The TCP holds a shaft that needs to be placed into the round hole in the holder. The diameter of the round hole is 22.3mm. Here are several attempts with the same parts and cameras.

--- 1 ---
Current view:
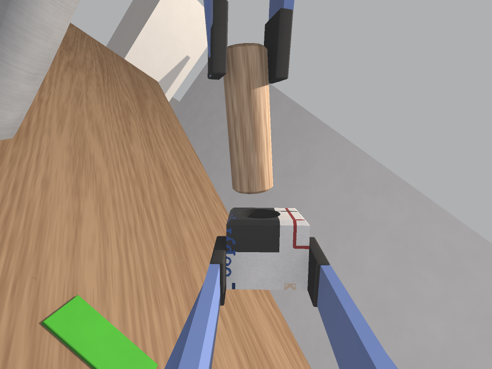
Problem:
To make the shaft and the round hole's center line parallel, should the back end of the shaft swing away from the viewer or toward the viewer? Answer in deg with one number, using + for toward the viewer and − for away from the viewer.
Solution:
-8

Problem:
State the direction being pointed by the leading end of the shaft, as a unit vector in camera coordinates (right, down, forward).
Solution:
[0.07, 0.97, 0.25]

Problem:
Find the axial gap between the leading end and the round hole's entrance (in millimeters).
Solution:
13.4

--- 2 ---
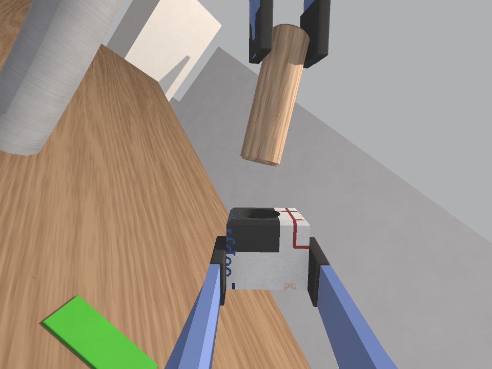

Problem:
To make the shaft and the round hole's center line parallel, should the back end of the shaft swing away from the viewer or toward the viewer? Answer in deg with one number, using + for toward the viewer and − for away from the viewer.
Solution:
+4

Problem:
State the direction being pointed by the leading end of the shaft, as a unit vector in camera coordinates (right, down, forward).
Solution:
[-0.23, 0.97, 0.06]

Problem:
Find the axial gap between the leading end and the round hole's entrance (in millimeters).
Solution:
27.2

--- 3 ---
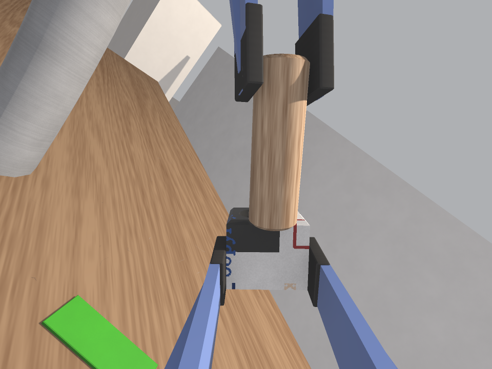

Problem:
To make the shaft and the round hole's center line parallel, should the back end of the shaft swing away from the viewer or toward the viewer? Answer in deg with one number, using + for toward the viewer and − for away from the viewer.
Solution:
-7

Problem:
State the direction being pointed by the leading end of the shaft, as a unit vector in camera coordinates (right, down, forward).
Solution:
[-0.03, 0.97, 0.24]

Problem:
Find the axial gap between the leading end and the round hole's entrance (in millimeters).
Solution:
1.3

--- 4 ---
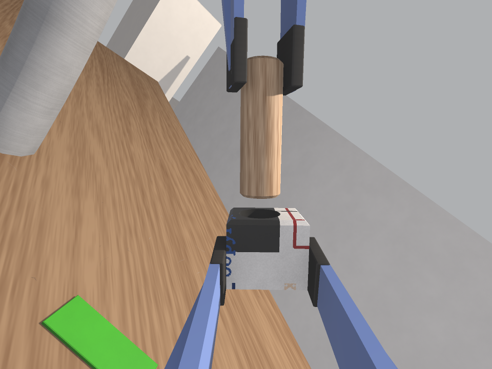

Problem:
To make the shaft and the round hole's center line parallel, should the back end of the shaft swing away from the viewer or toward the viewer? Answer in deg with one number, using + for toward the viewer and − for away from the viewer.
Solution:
0

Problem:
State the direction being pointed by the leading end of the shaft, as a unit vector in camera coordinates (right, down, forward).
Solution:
[-0.01, 0.99, 0.12]

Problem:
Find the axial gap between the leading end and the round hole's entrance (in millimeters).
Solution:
9.6

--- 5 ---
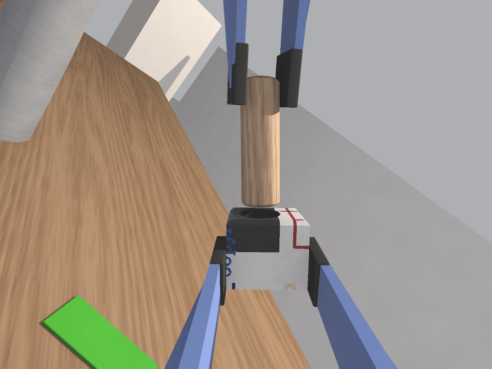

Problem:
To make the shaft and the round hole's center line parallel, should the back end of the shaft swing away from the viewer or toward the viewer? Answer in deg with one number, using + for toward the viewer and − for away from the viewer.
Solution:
+1

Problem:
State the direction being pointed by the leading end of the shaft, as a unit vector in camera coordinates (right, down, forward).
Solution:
[0.01, 0.99, 0.10]

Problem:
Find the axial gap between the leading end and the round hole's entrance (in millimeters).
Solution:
3.2

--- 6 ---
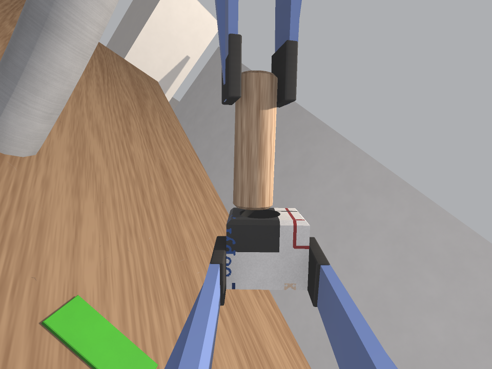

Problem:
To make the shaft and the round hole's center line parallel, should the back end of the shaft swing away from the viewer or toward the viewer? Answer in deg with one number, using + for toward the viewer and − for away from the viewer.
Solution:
0

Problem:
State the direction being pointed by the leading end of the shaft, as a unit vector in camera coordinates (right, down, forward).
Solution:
[-0.03, 0.99, 0.12]

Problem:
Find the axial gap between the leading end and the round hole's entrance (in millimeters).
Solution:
3.5

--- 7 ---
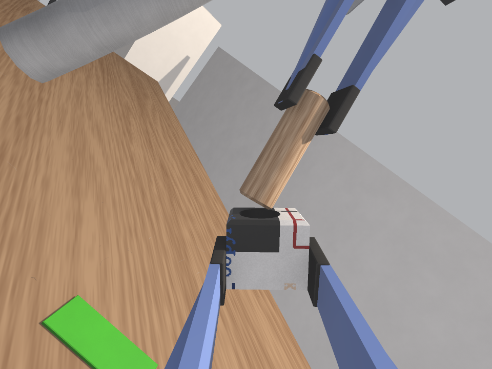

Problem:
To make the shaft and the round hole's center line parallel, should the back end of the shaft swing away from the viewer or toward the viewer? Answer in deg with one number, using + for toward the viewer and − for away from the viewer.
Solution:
+10

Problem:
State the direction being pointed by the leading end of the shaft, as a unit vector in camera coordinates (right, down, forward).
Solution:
[-0.50, 0.86, -0.02]

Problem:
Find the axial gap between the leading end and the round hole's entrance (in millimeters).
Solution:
4.8

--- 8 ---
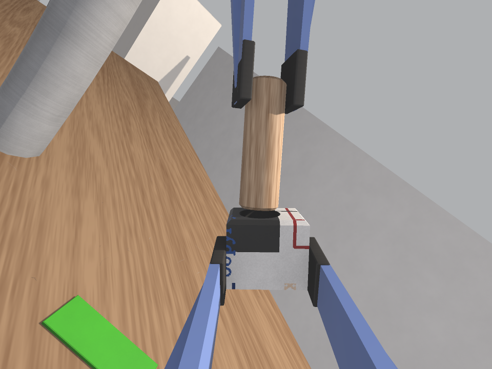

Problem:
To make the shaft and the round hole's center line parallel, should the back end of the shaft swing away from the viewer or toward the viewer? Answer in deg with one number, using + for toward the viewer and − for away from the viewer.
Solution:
+4

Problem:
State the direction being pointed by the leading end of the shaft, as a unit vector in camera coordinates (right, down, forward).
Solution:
[-0.06, 1.00, 0.06]

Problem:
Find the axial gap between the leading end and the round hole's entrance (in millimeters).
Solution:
2.3
